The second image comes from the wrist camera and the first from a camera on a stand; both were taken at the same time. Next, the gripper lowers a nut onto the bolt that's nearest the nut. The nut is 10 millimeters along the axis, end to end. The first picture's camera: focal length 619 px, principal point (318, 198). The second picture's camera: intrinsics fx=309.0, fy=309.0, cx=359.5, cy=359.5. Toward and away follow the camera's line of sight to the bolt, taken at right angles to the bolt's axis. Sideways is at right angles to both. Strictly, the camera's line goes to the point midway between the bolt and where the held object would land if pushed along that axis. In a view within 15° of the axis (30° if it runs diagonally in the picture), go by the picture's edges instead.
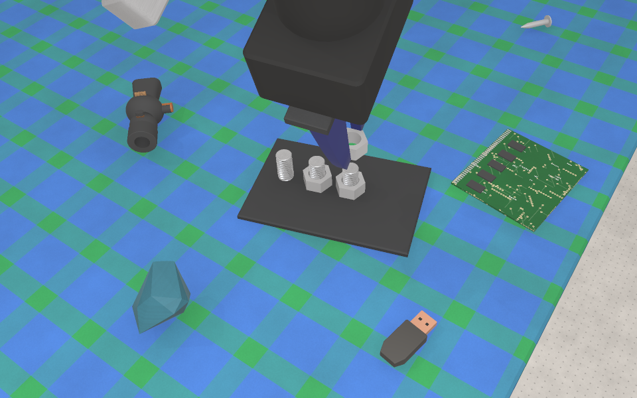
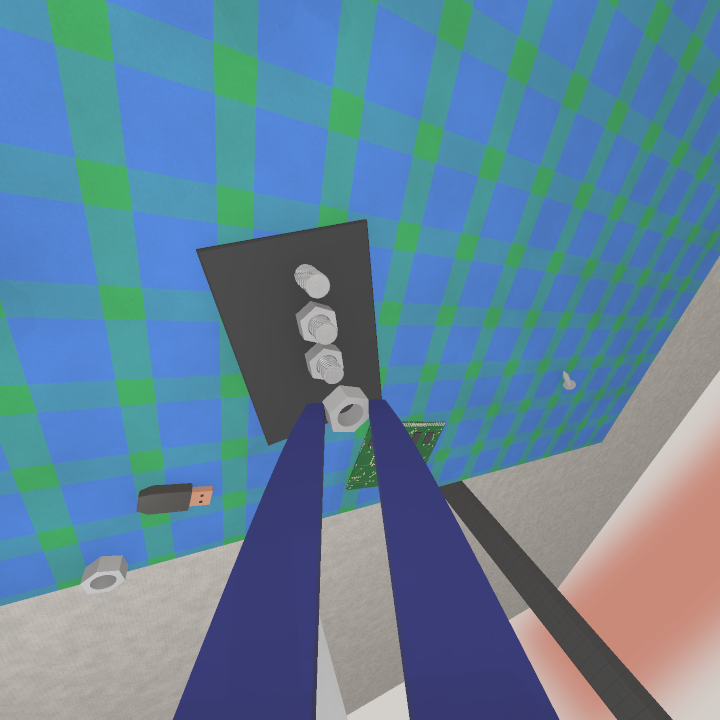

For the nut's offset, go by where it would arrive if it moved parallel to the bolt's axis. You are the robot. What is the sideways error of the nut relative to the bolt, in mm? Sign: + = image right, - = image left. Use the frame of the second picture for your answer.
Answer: -4.3 mm
